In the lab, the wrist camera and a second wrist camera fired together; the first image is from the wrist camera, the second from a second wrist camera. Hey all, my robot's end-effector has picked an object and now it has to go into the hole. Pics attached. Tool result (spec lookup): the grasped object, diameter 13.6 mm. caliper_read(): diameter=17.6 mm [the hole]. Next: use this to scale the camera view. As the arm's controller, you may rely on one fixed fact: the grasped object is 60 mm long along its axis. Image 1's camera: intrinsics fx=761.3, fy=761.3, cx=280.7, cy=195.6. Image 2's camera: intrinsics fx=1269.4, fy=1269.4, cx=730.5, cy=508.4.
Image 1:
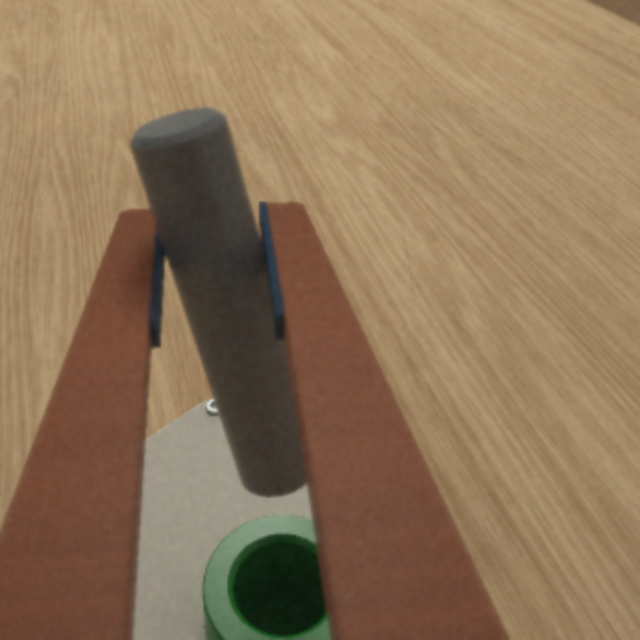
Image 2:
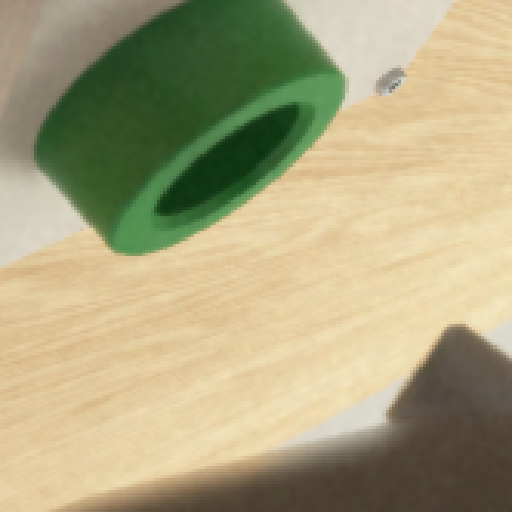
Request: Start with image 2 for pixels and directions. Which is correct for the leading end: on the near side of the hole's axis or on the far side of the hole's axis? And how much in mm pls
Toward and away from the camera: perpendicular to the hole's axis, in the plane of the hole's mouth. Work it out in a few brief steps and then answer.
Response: Image 2: leading end at [416, 369], hole at [234, 167]
Image 1: leading end at [281, 470], hole at [282, 582]
Let g be the gap along the axis, d the offset away from image 2's camera, and s the offset to the right in image 2
s ≈ 0.7 mm
In image 2 it looks 25.6 mm out along the axis: 0.97 g + 0.26 d = 25.6
In image 1 it looks 16.3 mm out along the axis: 0.54 g + 0.83 d + 0.11 s = 16.3
Solving: g = 25.6 mm, d = 2.9 mm
=> Far side, 2.9 mm
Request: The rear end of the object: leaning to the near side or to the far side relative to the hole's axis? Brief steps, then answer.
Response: If it were straight, the object would be seen about 86° from end-on
It's seen about 92° from end-on
Its rear end leans 92 - 86 = 6° to the far side, so its leading end points to the near side
=> Far side
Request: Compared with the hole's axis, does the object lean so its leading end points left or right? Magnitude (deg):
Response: Left, 15°
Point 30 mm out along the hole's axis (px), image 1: [284, 466]
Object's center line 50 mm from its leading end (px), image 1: [196, 192]
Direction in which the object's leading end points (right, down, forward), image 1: [0.24, 0.90, 0.36]
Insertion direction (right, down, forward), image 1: [-0.01, 0.86, 0.50]
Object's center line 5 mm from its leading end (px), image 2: [456, 397]
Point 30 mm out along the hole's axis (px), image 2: [436, 404]
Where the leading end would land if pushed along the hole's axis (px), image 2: [245, 168]
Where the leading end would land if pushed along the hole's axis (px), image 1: [280, 568]
